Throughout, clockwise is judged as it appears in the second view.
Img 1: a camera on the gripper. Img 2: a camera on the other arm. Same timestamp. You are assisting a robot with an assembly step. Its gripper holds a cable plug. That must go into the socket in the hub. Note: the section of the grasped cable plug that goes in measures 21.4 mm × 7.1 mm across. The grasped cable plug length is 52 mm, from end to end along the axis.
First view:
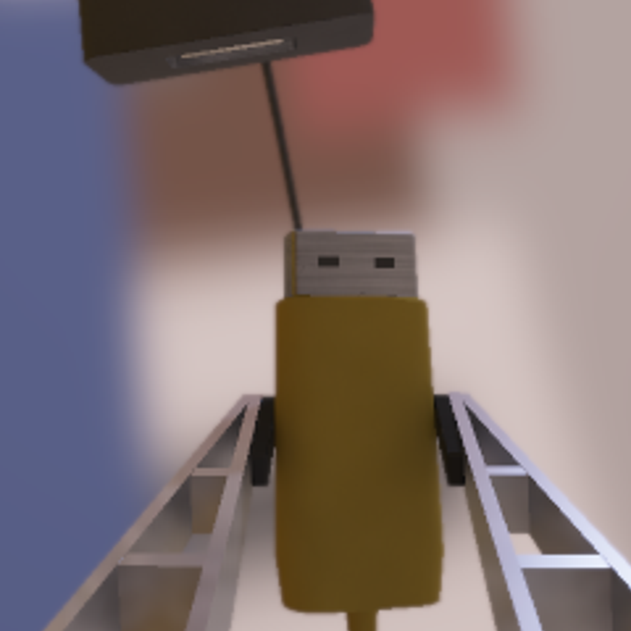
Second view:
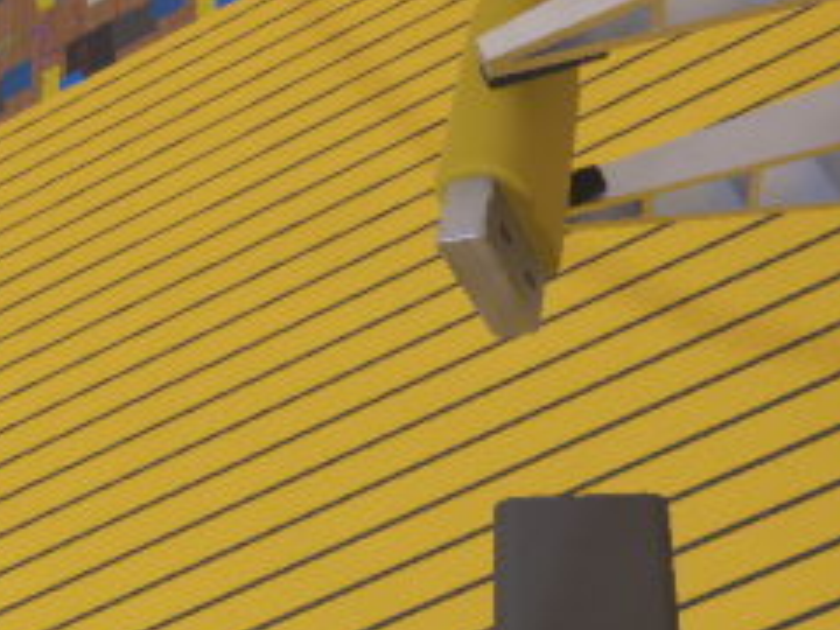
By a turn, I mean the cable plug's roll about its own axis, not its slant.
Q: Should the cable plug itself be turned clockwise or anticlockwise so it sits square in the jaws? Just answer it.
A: Clockwise
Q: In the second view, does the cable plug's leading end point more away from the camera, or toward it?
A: Toward
